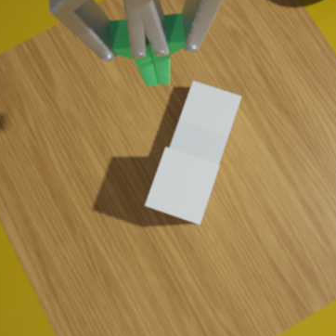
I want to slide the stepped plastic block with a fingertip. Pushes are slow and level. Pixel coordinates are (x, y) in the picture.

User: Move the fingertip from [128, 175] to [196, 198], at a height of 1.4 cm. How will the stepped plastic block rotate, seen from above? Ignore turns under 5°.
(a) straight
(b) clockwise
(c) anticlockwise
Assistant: c
